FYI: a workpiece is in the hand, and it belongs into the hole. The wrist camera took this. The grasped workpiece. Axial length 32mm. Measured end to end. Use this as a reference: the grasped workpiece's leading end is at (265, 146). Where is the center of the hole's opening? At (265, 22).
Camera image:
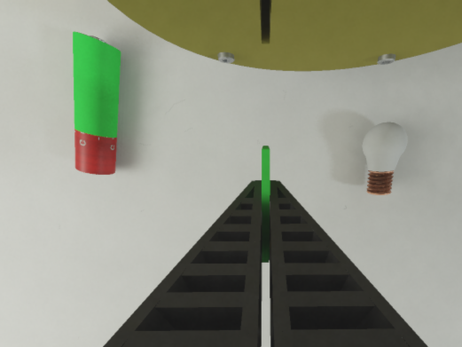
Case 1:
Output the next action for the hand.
It's lined up and straight, so push it straight in.
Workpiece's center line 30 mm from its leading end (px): (265, 238)
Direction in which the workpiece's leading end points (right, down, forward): [0.01, -0.94, -0.34]
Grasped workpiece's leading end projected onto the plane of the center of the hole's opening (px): (265, 22)
